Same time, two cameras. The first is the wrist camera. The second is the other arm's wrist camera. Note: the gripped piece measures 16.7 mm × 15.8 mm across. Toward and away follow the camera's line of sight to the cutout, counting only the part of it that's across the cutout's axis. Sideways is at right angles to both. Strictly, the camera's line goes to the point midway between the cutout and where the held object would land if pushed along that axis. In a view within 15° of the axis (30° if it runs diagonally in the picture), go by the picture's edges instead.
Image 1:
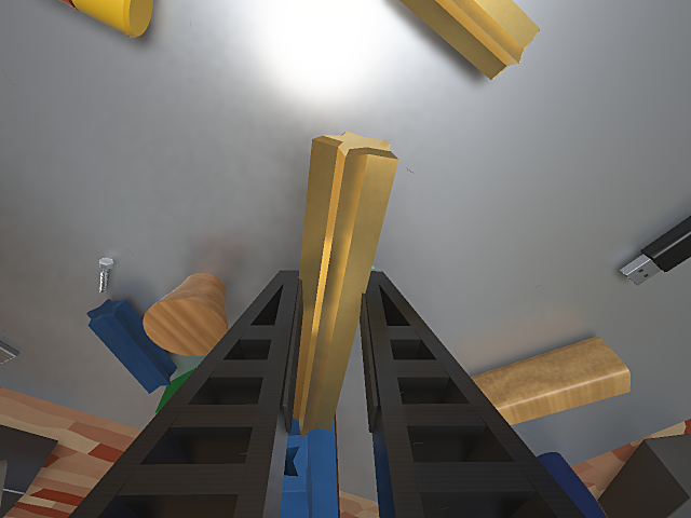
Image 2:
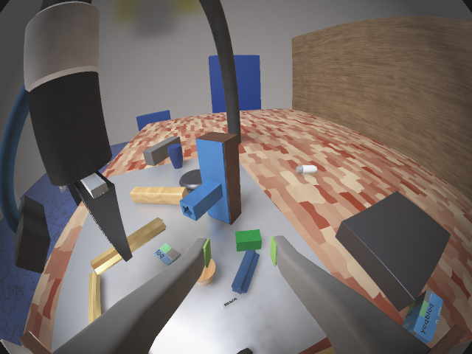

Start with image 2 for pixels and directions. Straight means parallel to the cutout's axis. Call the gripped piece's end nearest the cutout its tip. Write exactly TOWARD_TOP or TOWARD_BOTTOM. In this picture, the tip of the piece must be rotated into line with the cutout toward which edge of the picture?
TOWARD_TOP
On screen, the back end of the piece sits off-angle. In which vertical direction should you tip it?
Down
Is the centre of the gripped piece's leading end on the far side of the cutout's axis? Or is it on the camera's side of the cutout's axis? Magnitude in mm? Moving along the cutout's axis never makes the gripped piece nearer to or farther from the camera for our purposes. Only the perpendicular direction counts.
11 mm to the far side
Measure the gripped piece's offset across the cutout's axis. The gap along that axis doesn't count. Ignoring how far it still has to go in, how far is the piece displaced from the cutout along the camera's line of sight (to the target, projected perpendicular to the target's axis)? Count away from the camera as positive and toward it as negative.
+11 mm
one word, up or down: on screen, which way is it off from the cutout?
up
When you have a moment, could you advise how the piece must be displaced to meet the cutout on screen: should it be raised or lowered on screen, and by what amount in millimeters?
Lowered, 8 mm
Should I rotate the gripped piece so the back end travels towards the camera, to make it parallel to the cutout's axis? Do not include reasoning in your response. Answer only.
yes
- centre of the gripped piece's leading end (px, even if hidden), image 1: (310, 416)
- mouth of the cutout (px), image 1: (279, 461)
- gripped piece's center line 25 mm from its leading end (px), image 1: (318, 370)
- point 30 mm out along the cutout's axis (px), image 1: (272, 420)
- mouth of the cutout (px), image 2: (187, 211)
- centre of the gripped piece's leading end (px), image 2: (162, 222)
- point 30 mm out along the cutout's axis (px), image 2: (168, 227)
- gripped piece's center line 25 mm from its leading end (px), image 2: (144, 235)
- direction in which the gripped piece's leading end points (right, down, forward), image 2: [0.62, -0.42, 0.66]
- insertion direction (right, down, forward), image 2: [0.52, -0.45, 0.73]
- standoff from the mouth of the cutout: 29 mm
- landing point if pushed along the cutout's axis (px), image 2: (180, 208)
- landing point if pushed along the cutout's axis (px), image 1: (312, 455)
